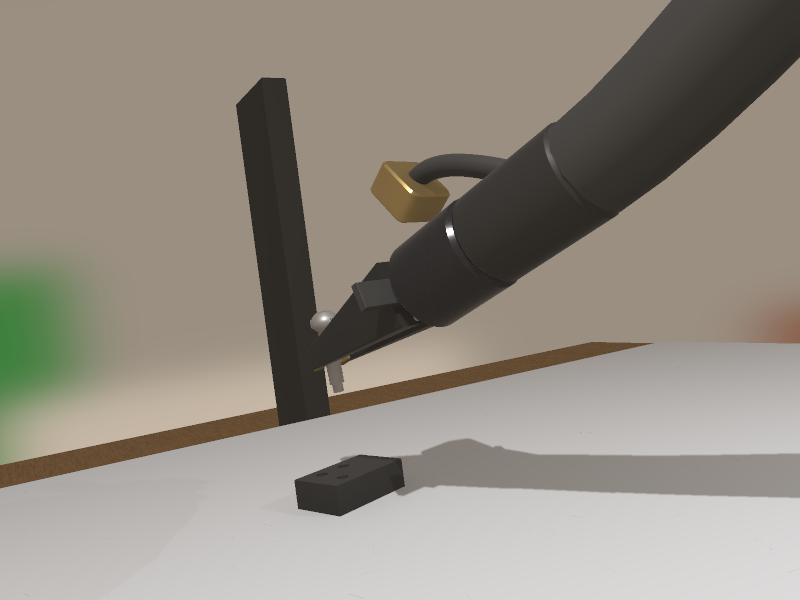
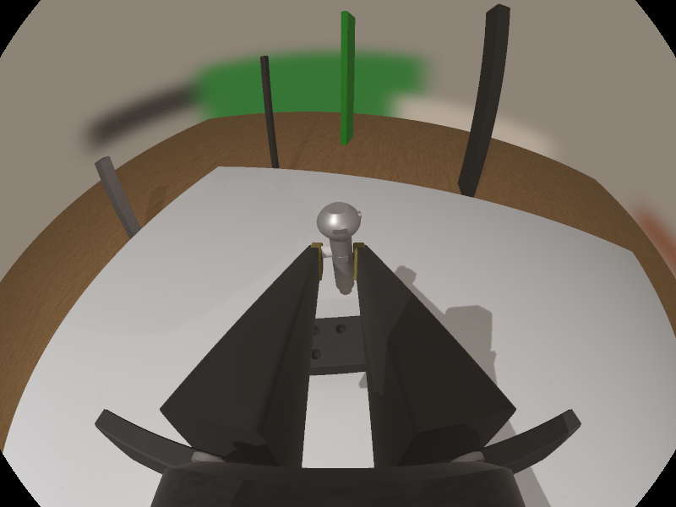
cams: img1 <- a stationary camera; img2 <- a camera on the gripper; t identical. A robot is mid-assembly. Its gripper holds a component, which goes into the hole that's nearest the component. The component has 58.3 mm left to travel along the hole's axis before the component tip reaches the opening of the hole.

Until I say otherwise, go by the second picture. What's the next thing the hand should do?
Tilt the component's top 5 deg right, pivoting on its leading end. Move the component 2.6 mm left and 3.5 mm farther from the camera. Then push it straight in.
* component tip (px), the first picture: [338, 391]
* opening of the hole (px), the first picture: [343, 466]
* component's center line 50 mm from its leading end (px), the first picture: [326, 328]
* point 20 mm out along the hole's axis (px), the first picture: [339, 440]
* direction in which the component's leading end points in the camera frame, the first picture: [0.19, 0.98, 0.09]
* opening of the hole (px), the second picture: [340, 328]
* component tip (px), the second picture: [345, 290]
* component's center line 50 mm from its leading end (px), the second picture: [339, 229]
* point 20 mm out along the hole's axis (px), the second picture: [341, 316]
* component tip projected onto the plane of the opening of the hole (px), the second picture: [343, 332]
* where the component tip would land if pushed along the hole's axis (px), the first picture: [348, 465]
